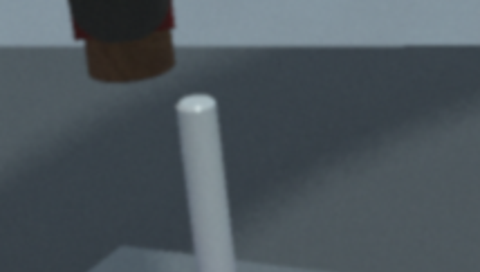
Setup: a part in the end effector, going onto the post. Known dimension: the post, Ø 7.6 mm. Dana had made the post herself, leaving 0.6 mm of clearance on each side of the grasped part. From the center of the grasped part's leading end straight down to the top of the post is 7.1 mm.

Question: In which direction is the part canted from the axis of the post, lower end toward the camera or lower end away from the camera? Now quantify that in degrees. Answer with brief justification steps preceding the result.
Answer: If it were straight, the part would be seen about 71° from end-on
It's seen about 73° from end-on
Its back end leans 73 - 71 = 2° away from the camera, so its lower end points toward the camera
Answer: 2 degrees toward
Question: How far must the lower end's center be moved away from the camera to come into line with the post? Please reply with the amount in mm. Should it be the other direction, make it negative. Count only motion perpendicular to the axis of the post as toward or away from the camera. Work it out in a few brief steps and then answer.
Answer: Lower end at (132, 69), post at (195, 100)
Gap along the axis ≈ 7.1 mm
Pushed straight on, it lands at (136, 103)
Its miss has a component of 4.5 px away from the camera
Scale that way ≈ 1.79 px/mm
Offset = 4.5 / 1.79 = 2.5 mm
Answer: -2.5
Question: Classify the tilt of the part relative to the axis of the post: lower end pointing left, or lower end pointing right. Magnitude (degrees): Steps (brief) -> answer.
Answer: Lower end at (132, 69)
10 mm back along its center line: (125, 20)
If it were straight, that would be at (125, 20)
The difference has a component of 0.0 px left
At about 5.22 px/mm, that's 0.0 / 5.22 = 0.0 mm
Its back end leans asin(0.0 / 10) = 0° that way
Answer: 0 degrees
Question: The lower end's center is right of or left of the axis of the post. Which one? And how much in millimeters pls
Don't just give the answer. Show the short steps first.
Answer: Lower end at (132, 69), post at (195, 100)
Gap along the axis ≈ 7.1 mm
Pushed straight on, it lands at (136, 103)
Its miss has a component of 58.8 px left
Scale that way ≈ 5.16 px/mm
Offset = 58.8 / 5.16 = 11.4 mm
Answer: 11.4 mm left
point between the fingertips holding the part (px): (124, 18)
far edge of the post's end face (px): (194, 95)
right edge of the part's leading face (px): (175, 64)
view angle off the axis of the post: 70 degrees
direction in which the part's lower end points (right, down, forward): [0.10, 0.95, 0.28]
